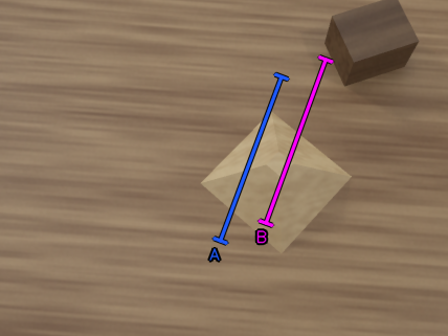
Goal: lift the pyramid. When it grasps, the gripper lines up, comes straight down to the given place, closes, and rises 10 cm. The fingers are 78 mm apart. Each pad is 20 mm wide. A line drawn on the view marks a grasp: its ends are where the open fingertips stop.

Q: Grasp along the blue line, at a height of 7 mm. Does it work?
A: No.
